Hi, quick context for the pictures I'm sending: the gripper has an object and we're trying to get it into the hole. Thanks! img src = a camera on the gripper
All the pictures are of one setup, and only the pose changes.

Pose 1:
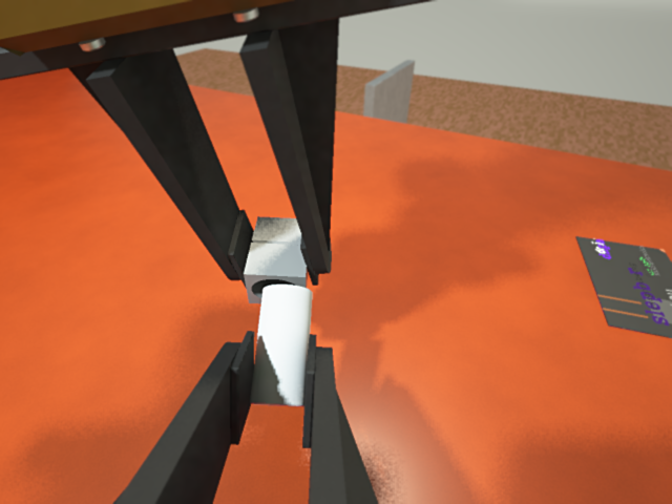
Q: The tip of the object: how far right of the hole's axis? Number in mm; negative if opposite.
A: 4.3
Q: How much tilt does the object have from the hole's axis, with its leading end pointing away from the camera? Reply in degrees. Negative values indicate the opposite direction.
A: -20.1
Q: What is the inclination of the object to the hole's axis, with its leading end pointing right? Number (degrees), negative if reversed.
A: -2.3
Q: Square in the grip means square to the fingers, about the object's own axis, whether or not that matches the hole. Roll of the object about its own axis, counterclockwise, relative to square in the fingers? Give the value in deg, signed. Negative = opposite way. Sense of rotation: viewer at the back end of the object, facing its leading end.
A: 0.0
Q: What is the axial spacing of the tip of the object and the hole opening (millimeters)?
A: 2.6

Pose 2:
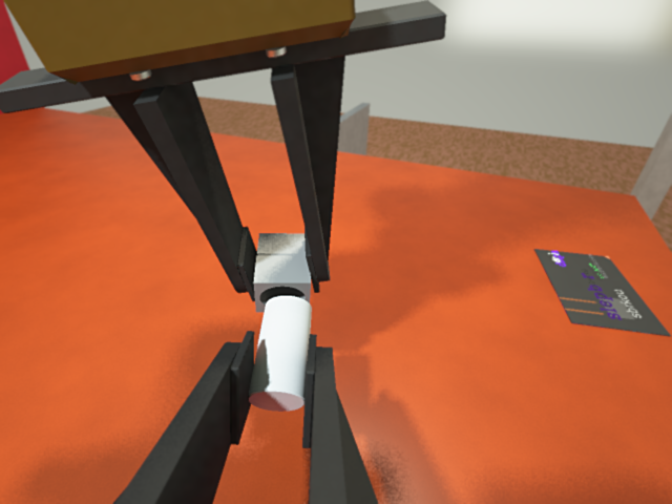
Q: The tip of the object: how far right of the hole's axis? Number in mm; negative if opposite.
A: 2.4
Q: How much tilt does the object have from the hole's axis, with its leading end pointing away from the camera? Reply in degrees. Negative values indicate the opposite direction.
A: -0.4
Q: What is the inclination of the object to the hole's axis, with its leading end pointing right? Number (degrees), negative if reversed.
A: 5.4
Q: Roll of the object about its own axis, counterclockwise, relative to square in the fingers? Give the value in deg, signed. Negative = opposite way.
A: 0.0
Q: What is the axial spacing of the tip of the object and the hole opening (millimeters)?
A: 6.4

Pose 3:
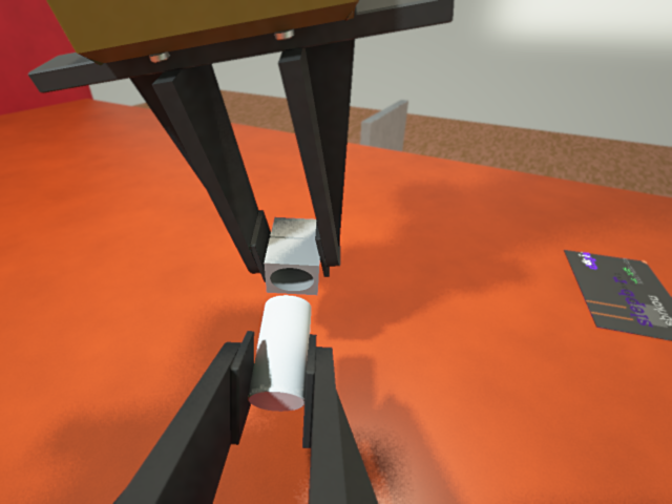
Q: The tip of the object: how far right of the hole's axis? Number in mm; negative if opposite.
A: 0.0
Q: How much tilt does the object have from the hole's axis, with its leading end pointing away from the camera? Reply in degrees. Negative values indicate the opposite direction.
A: 0.0
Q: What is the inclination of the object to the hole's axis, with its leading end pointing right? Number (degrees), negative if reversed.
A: -0.2
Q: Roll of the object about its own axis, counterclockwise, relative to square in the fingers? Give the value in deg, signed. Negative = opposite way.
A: 0.0
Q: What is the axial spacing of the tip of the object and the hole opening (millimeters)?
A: 14.2

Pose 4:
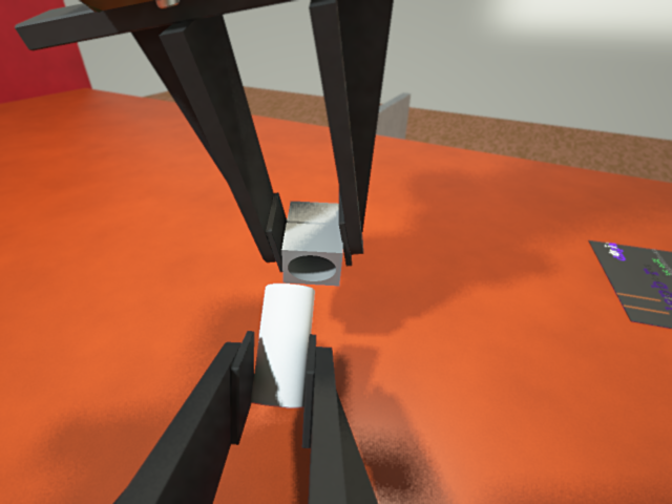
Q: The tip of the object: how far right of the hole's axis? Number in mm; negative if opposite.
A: -6.9
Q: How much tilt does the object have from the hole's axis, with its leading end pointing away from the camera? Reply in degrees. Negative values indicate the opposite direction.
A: -31.1
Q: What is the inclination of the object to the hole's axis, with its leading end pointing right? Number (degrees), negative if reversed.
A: 0.1
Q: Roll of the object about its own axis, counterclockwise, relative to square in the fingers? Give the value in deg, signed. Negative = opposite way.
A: 12.3
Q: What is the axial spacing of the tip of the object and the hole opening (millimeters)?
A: 10.5

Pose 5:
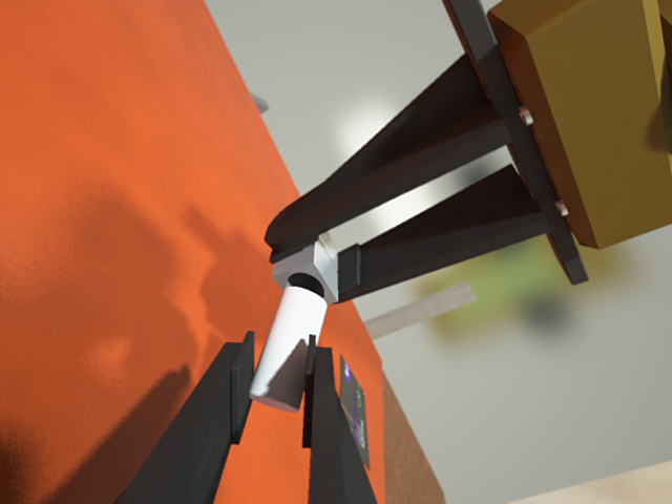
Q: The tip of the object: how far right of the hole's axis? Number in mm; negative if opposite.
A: 0.0
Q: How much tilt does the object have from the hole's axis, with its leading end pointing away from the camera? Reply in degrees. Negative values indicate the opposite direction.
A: -16.6
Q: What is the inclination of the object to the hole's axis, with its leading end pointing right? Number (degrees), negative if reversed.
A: 10.7
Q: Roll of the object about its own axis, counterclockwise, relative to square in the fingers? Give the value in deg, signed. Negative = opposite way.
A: -27.8
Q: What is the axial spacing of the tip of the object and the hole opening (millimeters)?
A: 4.2

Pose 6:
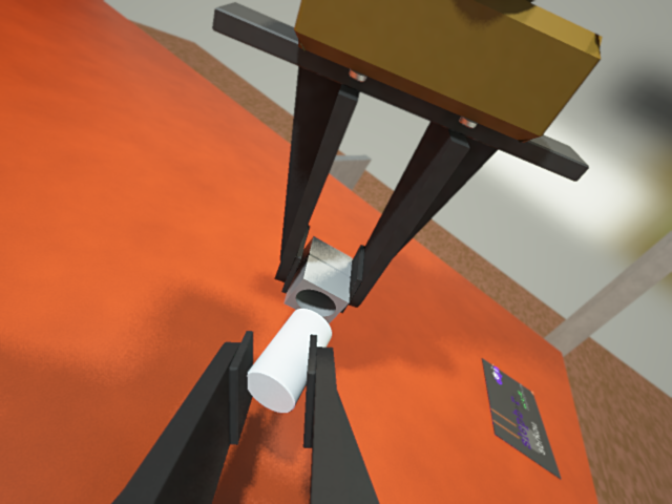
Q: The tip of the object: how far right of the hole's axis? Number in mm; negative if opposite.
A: 0.1
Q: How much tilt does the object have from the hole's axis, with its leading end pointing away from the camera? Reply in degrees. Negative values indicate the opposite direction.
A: 11.3
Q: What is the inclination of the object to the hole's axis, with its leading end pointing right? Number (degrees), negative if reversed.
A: 13.9
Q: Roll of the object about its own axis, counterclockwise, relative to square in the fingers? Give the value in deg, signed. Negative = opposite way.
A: -29.7
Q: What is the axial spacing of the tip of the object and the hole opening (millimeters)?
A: 12.7

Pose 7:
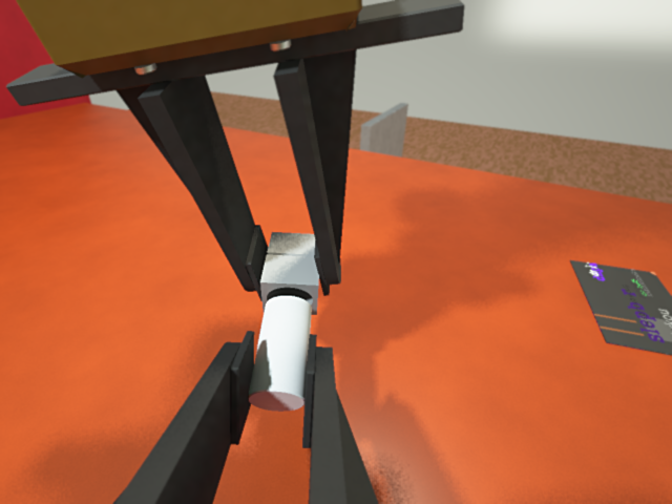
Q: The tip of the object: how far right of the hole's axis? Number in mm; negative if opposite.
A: 0.0
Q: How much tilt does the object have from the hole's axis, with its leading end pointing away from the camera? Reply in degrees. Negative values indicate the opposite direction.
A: 0.0
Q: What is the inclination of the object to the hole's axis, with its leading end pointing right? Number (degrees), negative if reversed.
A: 0.0
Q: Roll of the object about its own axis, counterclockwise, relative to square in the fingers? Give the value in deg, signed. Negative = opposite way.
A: 0.0
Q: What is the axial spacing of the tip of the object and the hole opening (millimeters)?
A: 3.8
